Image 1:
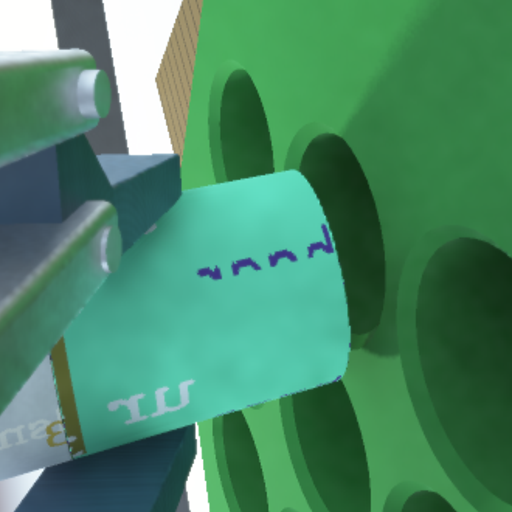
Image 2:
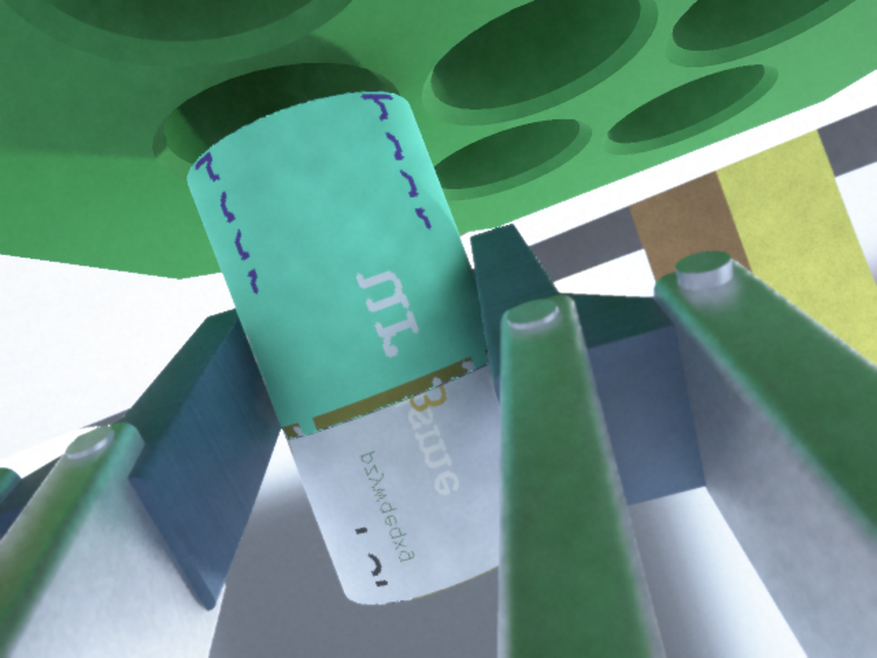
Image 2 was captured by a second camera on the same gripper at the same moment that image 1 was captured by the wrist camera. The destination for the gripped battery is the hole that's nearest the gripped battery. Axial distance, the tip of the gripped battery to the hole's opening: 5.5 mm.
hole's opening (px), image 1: (327, 235)
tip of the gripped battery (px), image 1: (313, 273)
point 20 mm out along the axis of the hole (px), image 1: (209, 260)
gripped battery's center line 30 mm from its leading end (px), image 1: (112, 321)
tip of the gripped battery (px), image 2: (301, 146)
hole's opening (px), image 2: (282, 133)
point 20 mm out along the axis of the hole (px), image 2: (316, 257)
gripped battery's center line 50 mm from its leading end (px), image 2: (427, 474)
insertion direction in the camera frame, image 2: [-0.28, -0.95, 0.13]
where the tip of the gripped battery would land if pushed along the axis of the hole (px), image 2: (291, 111)
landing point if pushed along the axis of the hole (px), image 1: (344, 265)
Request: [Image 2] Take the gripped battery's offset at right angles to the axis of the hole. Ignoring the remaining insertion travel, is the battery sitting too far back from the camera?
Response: No.
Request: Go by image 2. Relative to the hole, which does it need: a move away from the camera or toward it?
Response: away
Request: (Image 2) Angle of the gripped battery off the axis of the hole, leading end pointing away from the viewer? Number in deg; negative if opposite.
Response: -6
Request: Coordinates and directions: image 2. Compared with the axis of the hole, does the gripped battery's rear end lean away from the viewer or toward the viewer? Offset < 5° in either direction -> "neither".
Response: away
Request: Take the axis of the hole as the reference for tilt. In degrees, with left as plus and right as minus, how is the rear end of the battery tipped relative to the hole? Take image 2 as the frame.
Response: -5°
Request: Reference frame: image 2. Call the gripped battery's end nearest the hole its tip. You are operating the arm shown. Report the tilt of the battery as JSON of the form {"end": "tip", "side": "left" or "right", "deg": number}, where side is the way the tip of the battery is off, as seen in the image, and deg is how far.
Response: {"end": "tip", "side": "left", "deg": 5}
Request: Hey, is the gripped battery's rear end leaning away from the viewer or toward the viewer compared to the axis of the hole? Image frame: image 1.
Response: away
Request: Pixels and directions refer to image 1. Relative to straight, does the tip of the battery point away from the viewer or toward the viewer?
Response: toward
